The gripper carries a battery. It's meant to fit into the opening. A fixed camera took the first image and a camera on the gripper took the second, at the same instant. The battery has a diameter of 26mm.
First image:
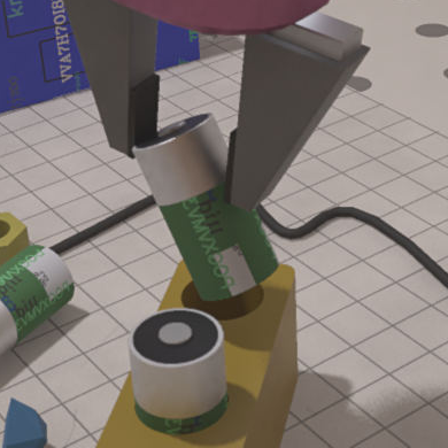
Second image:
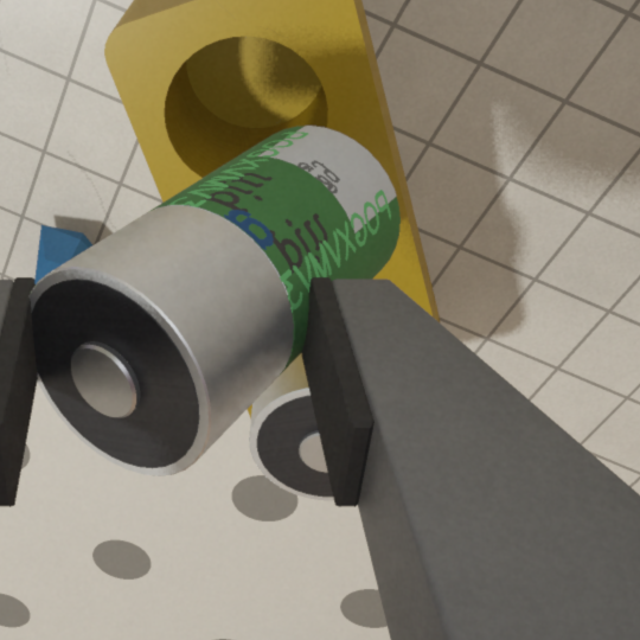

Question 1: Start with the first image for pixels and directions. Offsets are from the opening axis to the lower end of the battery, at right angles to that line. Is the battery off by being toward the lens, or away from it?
Toward the lens, 13.5 mm.

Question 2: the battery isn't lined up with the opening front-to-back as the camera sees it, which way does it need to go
back, away from the camera

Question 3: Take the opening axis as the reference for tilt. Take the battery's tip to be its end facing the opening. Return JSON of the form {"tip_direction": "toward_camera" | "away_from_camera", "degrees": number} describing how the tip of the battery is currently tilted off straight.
{"tip_direction": "toward_camera", "degrees": 17.5}

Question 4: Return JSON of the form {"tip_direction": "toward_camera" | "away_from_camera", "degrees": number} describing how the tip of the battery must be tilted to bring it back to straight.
{"tip_direction": "away_from_camera", "degrees": 17.5}

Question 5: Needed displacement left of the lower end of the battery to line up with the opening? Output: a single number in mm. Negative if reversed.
5.8

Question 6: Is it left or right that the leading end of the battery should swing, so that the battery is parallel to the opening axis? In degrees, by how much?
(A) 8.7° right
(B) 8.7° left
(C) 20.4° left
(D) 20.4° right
C

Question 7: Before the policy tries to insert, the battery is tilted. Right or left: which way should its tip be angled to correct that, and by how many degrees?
Left, 20.4 degrees

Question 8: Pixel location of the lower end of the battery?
[240, 280]

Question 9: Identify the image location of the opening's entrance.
[222, 295]

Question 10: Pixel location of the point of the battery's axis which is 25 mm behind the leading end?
[206, 206]

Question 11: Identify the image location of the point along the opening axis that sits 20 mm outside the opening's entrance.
[218, 242]

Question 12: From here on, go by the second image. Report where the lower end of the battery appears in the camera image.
[317, 208]

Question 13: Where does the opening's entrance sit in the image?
[244, 117]

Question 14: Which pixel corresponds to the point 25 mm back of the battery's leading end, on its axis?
[230, 279]

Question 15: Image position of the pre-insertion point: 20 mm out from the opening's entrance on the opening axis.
[233, 171]

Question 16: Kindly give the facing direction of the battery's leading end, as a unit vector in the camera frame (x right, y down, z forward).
[0.59, -0.42, 0.69]

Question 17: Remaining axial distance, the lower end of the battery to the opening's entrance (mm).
14.9 mm

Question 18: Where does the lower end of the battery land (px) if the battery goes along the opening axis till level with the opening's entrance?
[318, 165]

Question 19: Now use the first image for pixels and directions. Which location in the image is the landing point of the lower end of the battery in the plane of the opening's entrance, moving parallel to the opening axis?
[242, 320]
